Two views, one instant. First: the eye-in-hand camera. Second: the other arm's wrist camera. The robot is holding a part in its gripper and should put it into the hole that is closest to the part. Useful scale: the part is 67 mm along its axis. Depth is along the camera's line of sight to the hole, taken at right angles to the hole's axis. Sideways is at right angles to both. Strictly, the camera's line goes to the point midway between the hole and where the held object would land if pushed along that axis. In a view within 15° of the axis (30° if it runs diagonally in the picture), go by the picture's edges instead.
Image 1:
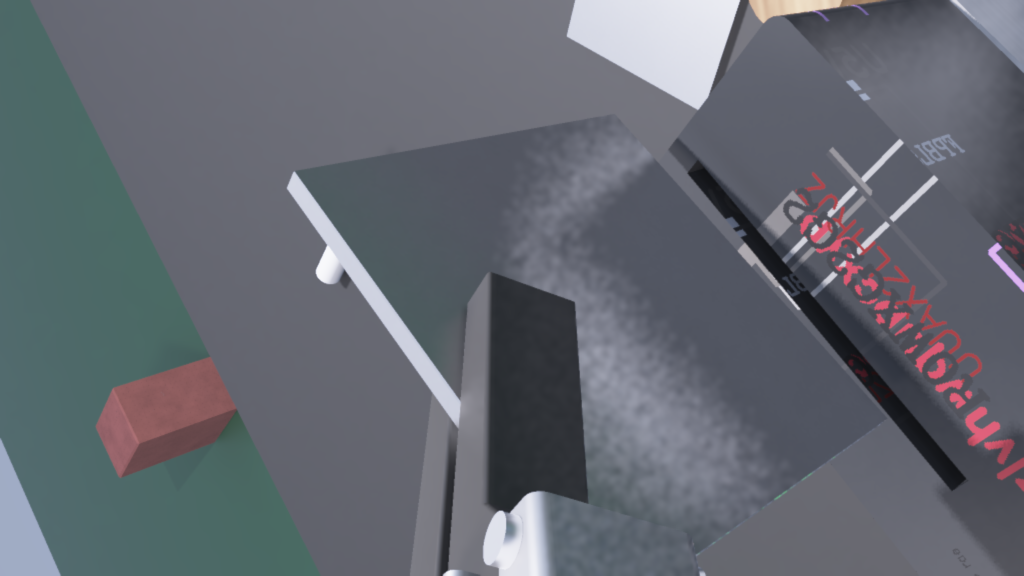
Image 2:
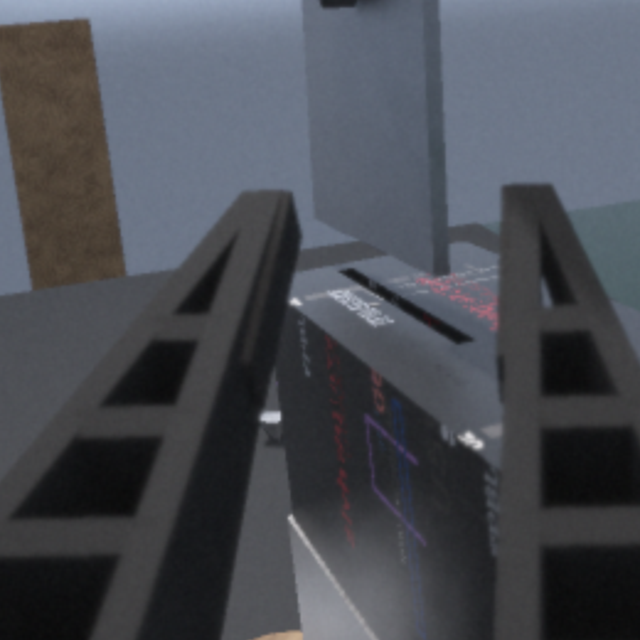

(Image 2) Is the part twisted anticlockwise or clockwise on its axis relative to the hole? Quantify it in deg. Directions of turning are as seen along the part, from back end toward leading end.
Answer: 2° anticlockwise
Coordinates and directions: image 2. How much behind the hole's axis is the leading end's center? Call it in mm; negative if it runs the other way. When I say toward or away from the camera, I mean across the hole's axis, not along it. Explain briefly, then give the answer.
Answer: Image 2: leading end at (373, 243), hole at (397, 301)
Image 1: leading end at (736, 261), hole at (817, 315)
Let g be the gap along the axis, d the offset away from image 2's camera, and s the offset to the right in image 2
s ≈ -3.4 mm
In image 2 it looks 12.1 mm out along the axis: 0.97 g + 0.26 d = 12.1
In image 1 it looks -13.7 mm across the axis (down is positive): -1.0 d + 0.08 s = -13.7
Solving: g = 8.9 mm, d = 13.4 mm
=> +13.4
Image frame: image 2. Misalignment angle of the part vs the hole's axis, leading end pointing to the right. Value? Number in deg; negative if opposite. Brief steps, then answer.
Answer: Leading end at (373, 243)
30 mm back along its center line: (366, 96)
If it were straight, that would be at (357, 96)
The difference has a component of 8.7 px to the right
At about 5.08 px/mm, that's 8.7 / 5.08 = 1.7 mm
Its back end leans asin(1.7 / 30) = 3° that way, so its leading end points to the left
=> -3
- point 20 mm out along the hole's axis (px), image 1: (748, 350)
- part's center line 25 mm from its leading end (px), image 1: (645, 297)
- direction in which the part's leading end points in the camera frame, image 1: [0.69, -0.23, 0.68]
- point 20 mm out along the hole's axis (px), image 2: (386, 199)
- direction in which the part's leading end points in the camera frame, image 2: [0.03, 0.99, 0.15]
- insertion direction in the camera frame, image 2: [0.08, 0.98, 0.16]
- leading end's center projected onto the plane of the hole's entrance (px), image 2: (378, 286)
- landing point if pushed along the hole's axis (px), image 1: (767, 249)
